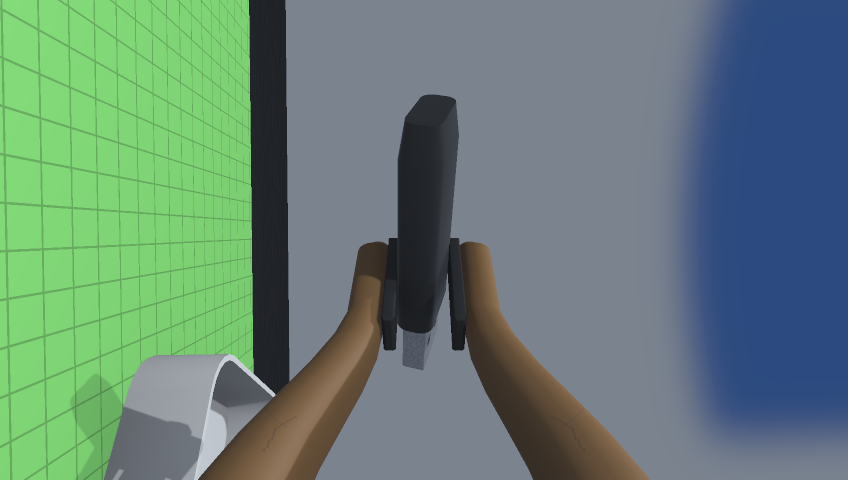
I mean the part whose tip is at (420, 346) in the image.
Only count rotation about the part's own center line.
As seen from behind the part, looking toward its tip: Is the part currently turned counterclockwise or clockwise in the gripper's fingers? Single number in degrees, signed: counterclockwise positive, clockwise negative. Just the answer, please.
-15
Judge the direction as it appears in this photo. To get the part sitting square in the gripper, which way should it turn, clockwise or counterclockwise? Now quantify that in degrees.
Counterclockwise, 15°
